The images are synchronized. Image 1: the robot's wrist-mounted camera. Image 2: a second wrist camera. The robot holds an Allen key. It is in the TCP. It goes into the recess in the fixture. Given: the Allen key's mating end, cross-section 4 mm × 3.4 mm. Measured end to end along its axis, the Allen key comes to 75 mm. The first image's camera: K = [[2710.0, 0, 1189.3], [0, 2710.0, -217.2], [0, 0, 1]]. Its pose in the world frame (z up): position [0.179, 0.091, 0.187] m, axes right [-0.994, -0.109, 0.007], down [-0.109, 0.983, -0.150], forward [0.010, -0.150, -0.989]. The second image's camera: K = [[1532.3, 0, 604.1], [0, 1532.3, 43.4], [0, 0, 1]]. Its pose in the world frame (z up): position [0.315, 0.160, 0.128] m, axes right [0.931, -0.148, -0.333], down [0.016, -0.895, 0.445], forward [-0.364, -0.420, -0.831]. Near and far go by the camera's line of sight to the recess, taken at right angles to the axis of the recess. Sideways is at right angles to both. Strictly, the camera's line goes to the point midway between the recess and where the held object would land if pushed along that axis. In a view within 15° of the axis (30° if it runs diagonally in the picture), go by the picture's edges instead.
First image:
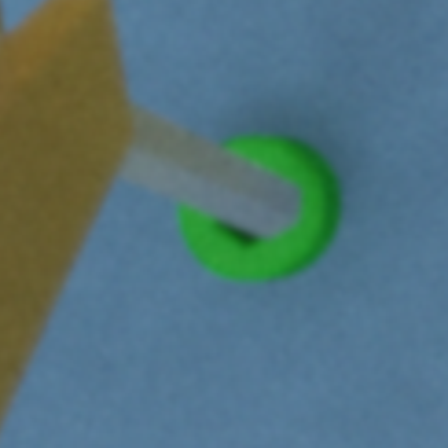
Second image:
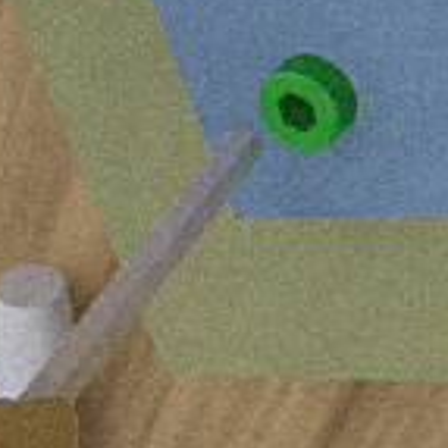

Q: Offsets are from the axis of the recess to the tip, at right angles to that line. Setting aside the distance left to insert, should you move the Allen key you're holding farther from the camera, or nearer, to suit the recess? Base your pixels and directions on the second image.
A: Nearer

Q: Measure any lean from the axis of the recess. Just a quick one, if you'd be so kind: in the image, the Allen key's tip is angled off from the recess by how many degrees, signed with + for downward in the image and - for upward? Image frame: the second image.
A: -7°
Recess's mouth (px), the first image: [248, 207]
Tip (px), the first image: [272, 206]
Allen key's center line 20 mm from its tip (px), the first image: [153, 152]
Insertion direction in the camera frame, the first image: [-0.01, 0.15, 0.99]
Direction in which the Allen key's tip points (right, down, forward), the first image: [-0.02, 0.29, 0.96]
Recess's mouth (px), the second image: [295, 114]
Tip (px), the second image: [248, 139]
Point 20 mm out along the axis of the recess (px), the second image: [176, 229]
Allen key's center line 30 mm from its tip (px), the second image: [64, 375]
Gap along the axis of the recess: 4 mm
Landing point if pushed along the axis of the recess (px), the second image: [271, 117]
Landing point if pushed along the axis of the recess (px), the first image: [295, 206]
